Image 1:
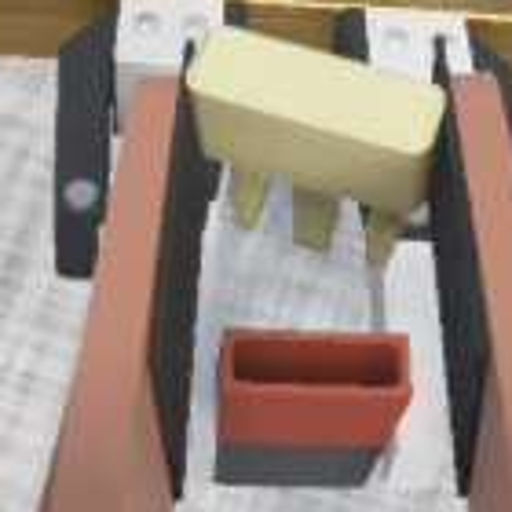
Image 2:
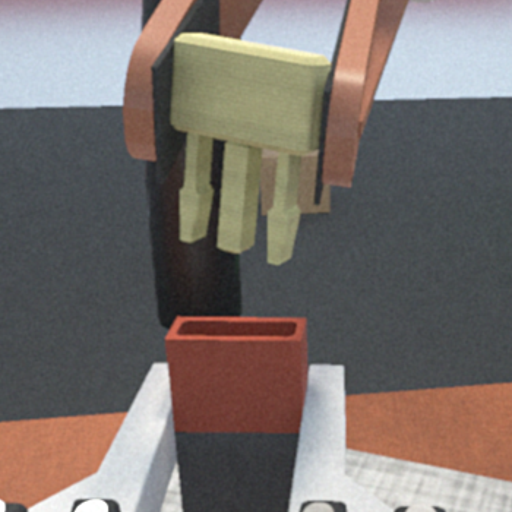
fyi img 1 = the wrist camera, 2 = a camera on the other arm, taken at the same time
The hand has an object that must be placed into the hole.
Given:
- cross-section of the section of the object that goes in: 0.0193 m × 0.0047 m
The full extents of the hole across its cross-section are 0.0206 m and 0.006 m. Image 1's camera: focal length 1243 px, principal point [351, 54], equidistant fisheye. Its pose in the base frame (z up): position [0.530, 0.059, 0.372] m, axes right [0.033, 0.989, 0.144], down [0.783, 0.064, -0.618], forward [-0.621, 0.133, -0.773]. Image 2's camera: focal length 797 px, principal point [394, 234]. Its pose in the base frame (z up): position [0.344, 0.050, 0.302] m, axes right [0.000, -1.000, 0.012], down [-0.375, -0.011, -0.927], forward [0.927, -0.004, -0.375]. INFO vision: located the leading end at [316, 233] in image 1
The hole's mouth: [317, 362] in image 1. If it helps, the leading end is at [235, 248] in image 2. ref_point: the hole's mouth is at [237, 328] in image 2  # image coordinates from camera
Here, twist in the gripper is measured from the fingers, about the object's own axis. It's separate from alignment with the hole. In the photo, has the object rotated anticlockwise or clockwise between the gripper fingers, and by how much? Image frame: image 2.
It has rotated 19° clockwise between the fingers.

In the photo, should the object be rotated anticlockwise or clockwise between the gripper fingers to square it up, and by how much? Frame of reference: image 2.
It should be rotated 19° anticlockwise between the fingers.
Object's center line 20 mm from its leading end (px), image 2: [246, 123]
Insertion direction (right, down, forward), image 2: [-0.01, 0.94, 0.34]
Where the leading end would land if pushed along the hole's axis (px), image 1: [298, 302]
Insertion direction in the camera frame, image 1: [-0.15, 0.59, 0.79]

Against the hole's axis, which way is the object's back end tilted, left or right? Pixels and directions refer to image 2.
Right

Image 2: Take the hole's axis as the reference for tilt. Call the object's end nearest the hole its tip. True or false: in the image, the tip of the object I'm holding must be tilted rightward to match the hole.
True

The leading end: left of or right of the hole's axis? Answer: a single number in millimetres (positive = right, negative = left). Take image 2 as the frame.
1

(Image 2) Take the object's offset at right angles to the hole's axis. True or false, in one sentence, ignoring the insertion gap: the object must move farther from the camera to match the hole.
True, it must move farther from the camera.

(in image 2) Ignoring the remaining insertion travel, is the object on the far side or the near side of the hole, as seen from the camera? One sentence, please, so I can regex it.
It is on the near side.
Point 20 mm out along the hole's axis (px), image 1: [340, 292]

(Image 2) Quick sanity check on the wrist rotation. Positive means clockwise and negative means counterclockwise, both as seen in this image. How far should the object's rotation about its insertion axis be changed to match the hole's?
-19°

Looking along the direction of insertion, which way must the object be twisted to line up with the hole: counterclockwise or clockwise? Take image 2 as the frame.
counterclockwise
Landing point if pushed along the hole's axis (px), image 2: [242, 350]

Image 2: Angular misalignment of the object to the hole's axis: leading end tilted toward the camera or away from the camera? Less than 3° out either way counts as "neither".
neither

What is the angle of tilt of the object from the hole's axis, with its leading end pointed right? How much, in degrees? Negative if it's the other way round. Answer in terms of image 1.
6

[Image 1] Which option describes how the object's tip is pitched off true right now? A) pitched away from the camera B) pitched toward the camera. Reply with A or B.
A

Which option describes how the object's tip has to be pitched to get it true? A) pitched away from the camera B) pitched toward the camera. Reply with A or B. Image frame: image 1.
B
